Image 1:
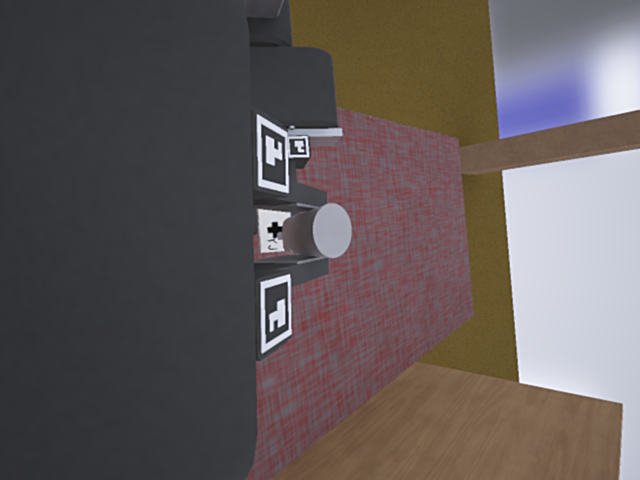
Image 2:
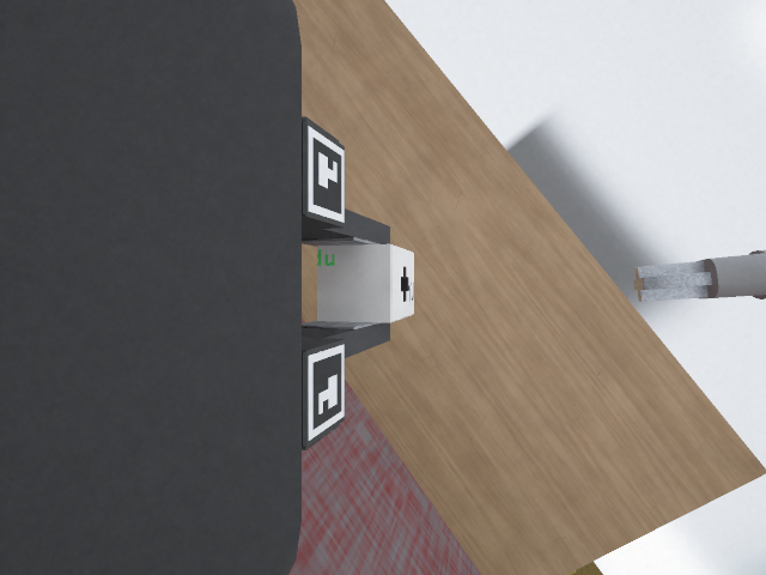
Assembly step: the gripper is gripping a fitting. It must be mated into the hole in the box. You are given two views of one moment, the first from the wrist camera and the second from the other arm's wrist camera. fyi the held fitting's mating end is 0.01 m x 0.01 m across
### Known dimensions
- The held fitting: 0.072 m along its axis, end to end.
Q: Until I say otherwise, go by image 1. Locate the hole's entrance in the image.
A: [275, 229]
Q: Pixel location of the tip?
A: [286, 236]
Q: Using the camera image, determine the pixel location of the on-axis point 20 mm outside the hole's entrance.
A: [277, 229]
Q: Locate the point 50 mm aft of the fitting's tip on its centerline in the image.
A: [313, 232]
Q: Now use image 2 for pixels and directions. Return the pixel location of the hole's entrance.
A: [404, 284]
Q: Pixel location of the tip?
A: [638, 284]
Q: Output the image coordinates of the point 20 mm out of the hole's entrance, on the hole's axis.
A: [468, 284]
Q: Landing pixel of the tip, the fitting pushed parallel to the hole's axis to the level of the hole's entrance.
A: [407, 284]
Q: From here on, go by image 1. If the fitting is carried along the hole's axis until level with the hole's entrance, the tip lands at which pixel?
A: [275, 236]
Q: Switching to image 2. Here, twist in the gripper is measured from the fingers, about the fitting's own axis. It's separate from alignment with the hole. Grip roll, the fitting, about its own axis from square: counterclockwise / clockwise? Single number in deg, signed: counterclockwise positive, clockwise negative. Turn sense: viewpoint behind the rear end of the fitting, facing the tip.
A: 0
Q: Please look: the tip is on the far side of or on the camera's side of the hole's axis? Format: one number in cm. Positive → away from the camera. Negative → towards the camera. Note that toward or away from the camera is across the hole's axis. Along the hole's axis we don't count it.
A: 0.4
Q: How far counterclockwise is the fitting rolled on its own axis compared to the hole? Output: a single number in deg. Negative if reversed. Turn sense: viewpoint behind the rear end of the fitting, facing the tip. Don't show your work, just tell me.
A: -3
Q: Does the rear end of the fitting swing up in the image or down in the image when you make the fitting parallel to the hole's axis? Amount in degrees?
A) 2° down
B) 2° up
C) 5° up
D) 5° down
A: D
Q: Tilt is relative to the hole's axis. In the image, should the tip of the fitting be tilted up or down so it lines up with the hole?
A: up
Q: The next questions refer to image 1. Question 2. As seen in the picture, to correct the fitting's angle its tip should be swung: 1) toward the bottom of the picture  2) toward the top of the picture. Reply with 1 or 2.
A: 2
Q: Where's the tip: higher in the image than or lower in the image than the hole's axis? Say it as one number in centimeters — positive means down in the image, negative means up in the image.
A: 0.4
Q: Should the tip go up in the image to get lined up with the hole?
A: yes
